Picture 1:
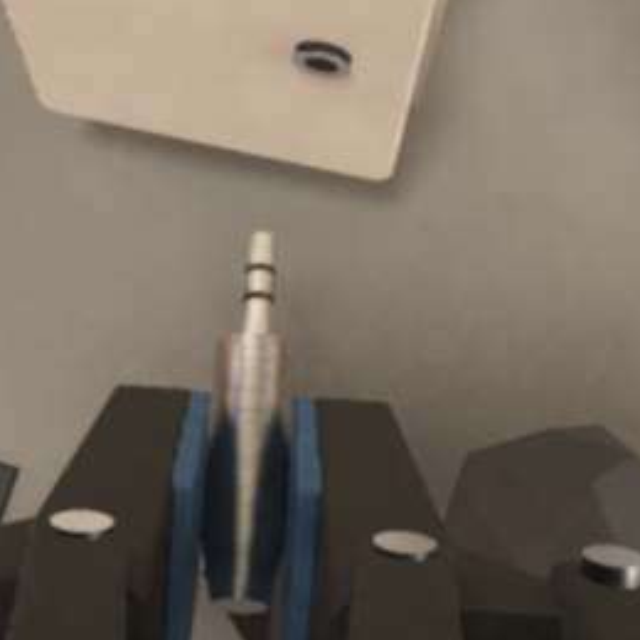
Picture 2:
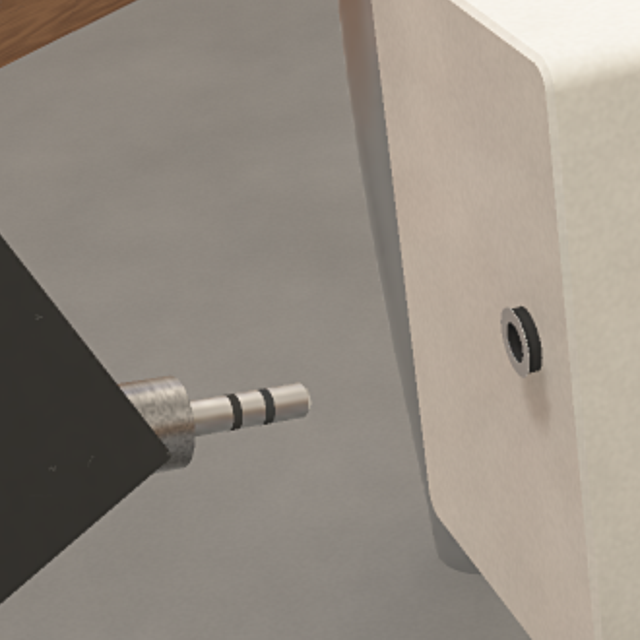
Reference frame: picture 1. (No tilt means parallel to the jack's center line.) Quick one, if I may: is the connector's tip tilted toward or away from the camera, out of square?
Away

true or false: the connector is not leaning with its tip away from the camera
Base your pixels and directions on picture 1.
false

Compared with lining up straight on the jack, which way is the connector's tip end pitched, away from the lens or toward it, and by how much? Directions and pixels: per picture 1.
Away from the lens, 11°

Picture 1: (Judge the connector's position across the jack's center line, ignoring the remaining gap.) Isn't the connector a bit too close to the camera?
No

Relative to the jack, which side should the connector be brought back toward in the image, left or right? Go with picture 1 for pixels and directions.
Right

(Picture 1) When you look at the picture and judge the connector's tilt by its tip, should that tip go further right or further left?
The tip should go further right.

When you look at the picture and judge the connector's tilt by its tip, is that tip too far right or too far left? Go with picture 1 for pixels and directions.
The tip is too far left.
